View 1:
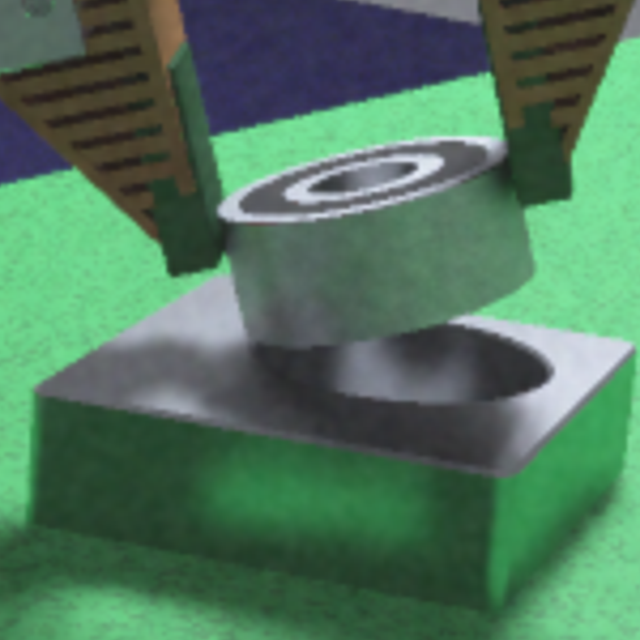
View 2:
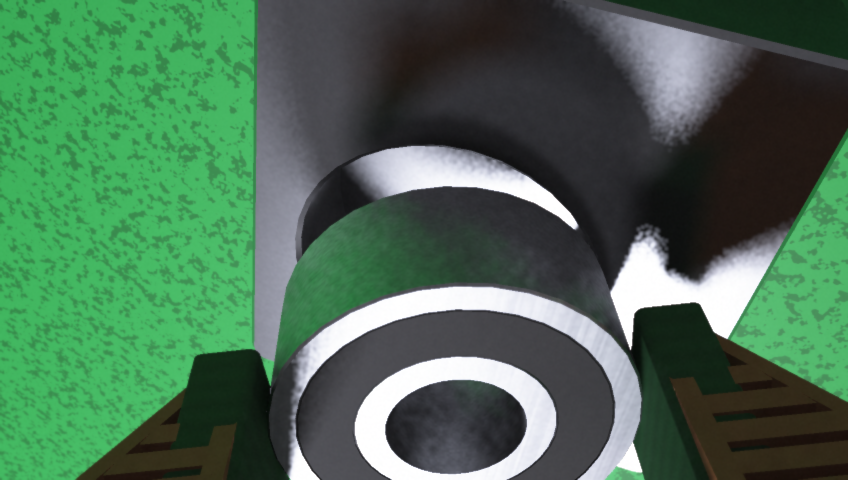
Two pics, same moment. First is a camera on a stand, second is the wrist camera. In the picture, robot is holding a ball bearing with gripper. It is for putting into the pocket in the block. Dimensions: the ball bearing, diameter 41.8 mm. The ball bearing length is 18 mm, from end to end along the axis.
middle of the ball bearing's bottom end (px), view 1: (389, 297)
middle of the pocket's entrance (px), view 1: (401, 356)
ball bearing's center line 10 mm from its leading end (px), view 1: (374, 229)
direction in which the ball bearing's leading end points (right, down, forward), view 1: [0.21, 0.94, 0.27]
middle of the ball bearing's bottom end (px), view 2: (445, 322)
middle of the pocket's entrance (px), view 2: (443, 280)
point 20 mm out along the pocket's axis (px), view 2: (404, 388)
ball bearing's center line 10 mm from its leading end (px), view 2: (451, 379)
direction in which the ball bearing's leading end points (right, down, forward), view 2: [-0.04, -0.59, 0.80]
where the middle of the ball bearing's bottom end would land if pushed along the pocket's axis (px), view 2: (459, 281)
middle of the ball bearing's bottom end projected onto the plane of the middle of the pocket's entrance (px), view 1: (384, 355)

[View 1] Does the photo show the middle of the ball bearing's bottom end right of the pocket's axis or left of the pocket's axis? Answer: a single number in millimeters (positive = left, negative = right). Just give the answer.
2

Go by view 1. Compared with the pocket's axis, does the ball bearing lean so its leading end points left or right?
right
